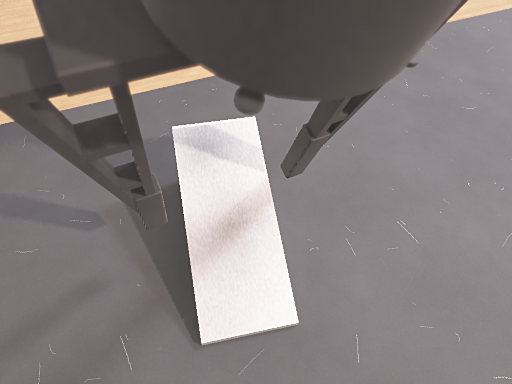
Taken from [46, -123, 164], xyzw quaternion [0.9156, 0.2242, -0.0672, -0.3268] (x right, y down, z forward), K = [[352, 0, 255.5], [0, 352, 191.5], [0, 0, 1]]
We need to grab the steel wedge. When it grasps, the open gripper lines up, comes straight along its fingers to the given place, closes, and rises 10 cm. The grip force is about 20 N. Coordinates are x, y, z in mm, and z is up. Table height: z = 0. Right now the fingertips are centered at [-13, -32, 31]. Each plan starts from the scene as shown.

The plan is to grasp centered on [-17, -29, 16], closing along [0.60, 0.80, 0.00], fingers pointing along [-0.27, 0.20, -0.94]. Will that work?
Yes.

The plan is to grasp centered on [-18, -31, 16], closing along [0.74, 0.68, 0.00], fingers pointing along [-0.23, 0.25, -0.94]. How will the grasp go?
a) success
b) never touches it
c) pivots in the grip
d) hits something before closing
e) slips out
a

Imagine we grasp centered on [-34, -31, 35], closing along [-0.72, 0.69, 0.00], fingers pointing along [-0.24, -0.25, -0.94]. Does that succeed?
No.

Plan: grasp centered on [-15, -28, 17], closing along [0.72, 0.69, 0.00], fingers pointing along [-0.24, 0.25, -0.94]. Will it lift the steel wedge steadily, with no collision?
Yes

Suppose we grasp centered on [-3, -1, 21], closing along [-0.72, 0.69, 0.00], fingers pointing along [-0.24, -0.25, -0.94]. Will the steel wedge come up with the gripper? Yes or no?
No

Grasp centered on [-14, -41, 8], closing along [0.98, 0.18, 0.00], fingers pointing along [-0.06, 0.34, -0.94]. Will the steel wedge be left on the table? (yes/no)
yes

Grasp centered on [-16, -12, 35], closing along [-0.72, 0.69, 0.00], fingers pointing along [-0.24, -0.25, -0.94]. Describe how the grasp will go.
It slips out of the fingers as they lift.

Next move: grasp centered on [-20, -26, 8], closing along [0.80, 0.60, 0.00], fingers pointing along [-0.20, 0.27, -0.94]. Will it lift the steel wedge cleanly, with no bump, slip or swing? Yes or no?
Yes

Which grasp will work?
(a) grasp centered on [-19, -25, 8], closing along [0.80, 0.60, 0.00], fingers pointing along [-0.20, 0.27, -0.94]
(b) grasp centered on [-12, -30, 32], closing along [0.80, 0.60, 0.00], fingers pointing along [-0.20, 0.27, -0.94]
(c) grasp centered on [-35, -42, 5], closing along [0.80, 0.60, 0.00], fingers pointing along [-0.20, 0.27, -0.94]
(a)

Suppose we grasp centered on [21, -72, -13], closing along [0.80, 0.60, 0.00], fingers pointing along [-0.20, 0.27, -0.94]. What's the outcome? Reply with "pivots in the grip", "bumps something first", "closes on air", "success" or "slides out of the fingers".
bumps something first
